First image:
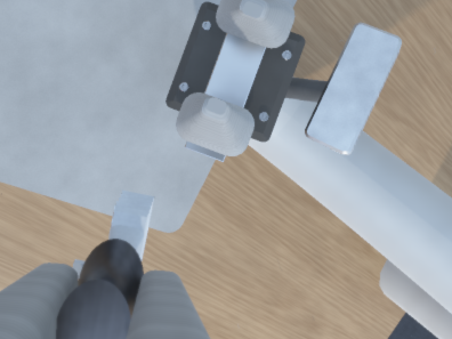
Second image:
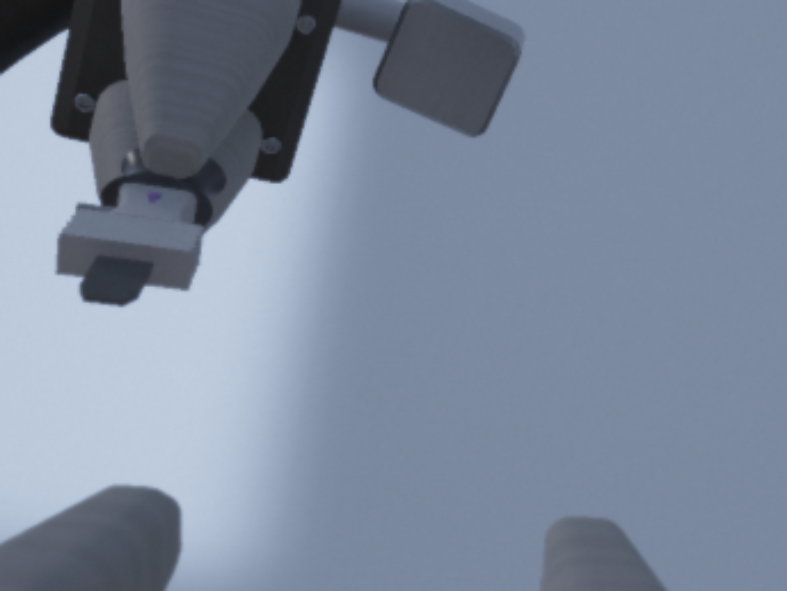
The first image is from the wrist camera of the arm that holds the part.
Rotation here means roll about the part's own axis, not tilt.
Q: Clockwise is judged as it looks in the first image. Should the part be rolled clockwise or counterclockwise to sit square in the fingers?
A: counterclockwise
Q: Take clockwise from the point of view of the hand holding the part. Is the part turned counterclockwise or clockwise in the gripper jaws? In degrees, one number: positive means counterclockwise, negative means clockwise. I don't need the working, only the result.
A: -7
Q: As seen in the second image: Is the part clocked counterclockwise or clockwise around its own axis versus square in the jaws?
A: counterclockwise
